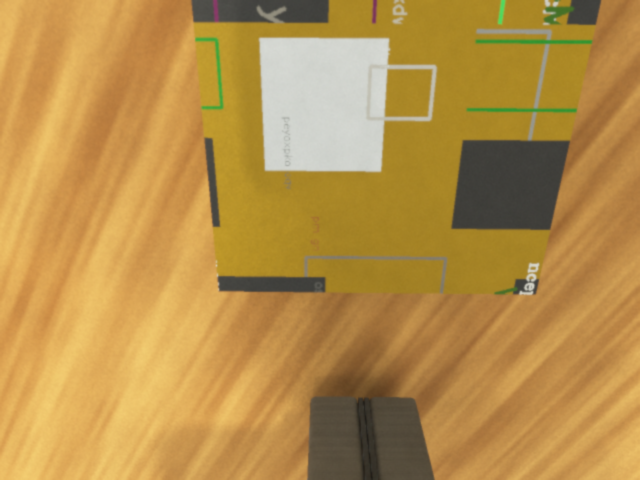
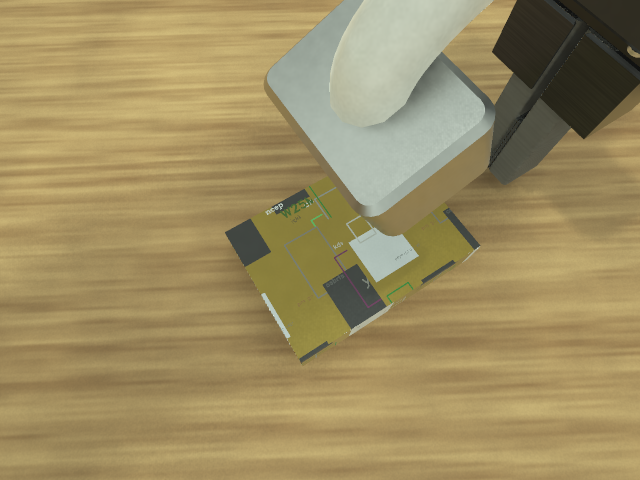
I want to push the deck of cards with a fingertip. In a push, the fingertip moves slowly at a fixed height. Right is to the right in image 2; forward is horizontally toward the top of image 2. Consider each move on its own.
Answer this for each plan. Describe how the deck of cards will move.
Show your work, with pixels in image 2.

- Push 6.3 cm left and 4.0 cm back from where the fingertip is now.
Center of mass: [350, 246]
Path: [503, 156] to [376, 231]
Looking along the push, its line passes 0.1 cm left of the center of mass.
That leaves almost no lever to turn it.
Answer: It slides along with almost no turn.

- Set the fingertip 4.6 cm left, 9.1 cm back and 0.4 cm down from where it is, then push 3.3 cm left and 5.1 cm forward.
Center of mass: [350, 246]
Path: [425, 353] to [341, 237]
The line of the push goes through the center of mass.
That leaves almost no lever to turn it.
Answer: It slides along with almost no turn.

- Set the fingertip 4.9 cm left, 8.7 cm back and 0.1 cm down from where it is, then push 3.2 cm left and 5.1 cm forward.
Center of mass: [350, 246]
Path: [417, 341] to [335, 224]
The line of the push goes through the center of mass.
That leaves almost no lever to turn it.
Answer: It slides along with almost no turn.
